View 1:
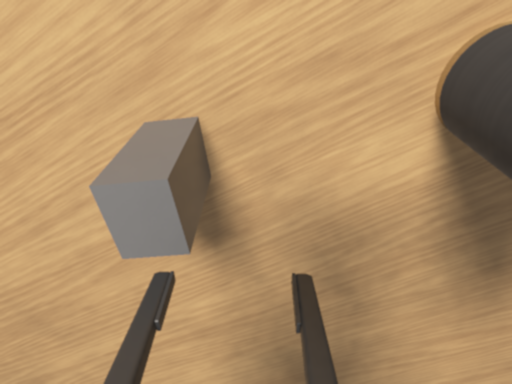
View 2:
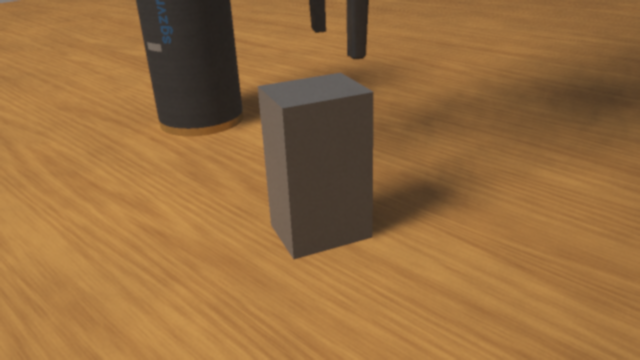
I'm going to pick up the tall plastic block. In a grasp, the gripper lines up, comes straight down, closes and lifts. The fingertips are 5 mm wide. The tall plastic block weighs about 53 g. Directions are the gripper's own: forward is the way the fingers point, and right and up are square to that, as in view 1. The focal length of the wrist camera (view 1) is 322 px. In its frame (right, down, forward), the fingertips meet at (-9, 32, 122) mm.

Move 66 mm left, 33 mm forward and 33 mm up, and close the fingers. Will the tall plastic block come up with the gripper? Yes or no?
No

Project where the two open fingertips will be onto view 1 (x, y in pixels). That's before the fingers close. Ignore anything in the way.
(24, 155) and (130, 156)

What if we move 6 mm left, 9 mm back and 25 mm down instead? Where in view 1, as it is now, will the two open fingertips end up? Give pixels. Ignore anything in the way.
(162, 337) and (273, 339)
